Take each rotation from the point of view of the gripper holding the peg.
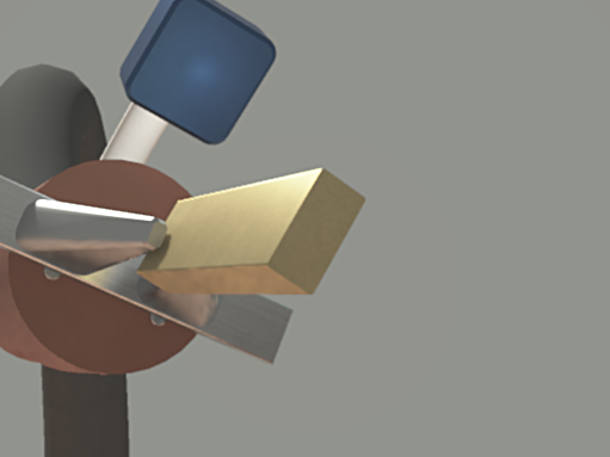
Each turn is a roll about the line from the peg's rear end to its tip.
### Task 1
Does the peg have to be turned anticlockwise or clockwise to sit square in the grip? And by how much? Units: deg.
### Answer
8.1° clockwise

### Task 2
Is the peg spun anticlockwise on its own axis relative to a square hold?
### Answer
yes
